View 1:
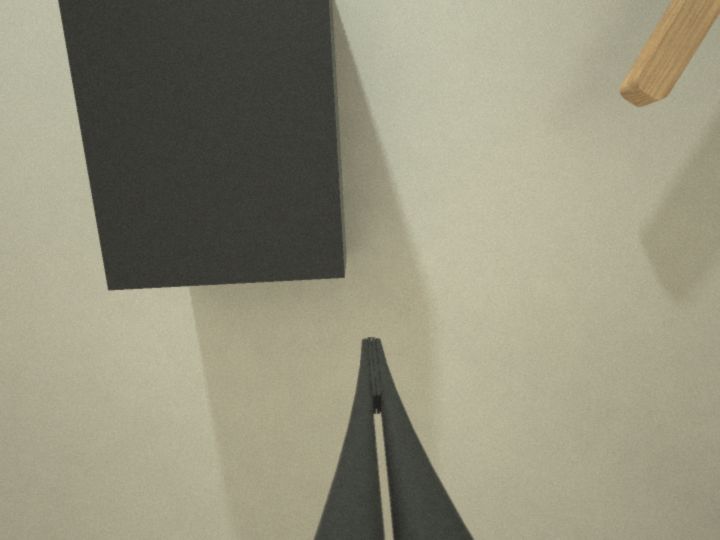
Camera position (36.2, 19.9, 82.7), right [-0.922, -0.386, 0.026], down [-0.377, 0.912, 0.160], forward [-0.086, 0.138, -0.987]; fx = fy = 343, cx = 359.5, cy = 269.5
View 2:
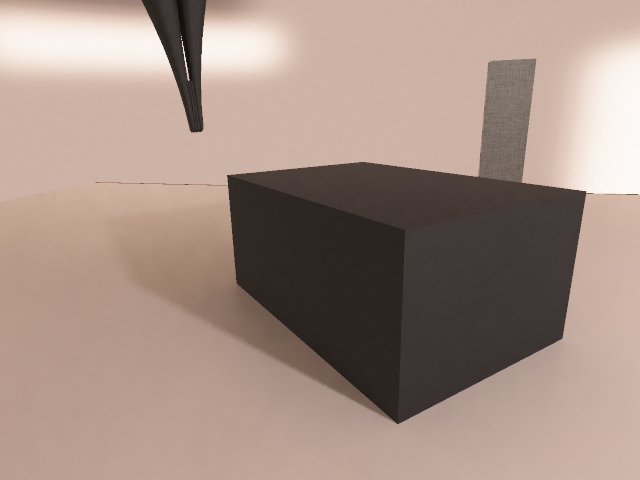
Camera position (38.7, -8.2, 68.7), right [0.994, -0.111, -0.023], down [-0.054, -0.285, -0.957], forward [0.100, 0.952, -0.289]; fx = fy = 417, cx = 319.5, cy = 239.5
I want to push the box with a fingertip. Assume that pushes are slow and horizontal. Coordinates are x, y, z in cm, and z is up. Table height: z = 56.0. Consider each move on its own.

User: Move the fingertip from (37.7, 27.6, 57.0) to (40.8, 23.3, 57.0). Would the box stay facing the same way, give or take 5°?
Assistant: Yes.

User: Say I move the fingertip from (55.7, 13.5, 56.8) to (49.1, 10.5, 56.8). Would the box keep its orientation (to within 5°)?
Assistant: No

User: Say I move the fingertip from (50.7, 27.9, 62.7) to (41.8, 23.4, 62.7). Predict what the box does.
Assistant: It slides, and turns counterclockwise by about 30° (seen from above).

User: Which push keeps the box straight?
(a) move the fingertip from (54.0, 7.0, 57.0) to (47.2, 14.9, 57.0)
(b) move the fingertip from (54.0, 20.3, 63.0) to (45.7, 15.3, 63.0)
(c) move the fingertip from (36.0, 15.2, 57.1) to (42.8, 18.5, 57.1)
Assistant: (a)

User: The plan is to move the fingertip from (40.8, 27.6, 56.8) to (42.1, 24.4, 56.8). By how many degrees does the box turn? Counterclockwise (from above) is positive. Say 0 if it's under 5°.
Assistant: 0

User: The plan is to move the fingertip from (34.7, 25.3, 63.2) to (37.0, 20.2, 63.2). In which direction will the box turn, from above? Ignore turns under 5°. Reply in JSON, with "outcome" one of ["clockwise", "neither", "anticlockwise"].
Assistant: {"outcome": "anticlockwise"}

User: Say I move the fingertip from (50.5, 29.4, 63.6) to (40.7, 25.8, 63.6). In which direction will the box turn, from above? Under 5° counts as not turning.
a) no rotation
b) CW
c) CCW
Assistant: c

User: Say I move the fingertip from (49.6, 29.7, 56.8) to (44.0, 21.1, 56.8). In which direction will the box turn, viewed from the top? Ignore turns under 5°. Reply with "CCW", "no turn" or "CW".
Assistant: CCW

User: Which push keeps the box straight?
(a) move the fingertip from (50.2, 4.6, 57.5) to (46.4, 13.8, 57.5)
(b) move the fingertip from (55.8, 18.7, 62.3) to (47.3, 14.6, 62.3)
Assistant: (a)
